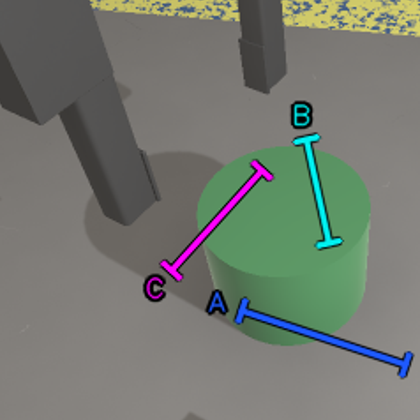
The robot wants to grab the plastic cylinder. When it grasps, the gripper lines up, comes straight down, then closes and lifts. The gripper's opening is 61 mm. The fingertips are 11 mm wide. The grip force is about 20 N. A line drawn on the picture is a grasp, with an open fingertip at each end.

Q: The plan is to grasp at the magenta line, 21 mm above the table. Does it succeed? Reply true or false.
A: false
